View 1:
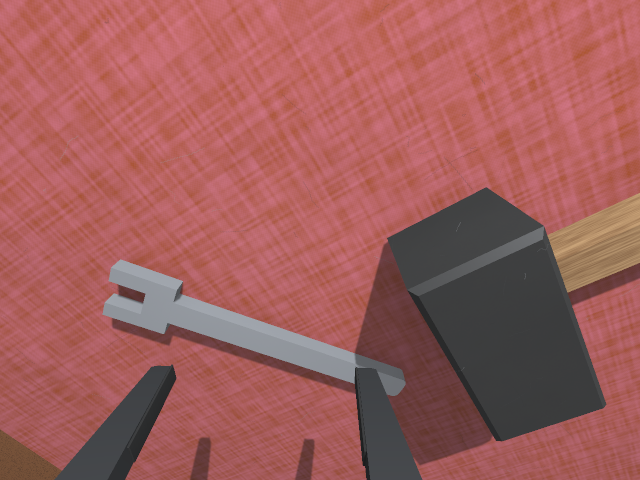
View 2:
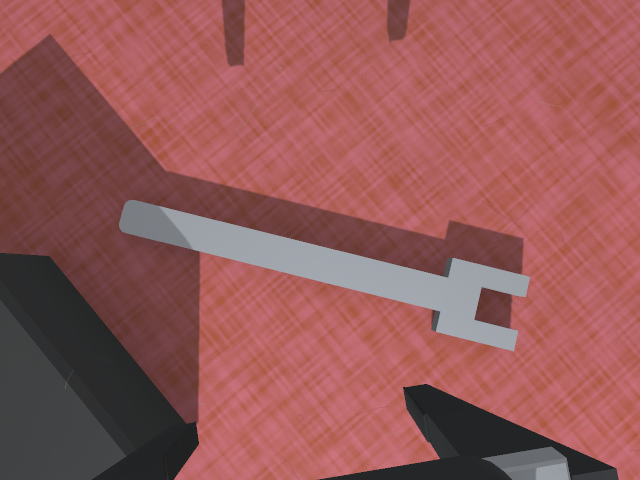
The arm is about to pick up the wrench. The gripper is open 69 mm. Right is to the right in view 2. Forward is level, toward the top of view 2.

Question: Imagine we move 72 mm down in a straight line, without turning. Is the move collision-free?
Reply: Yes
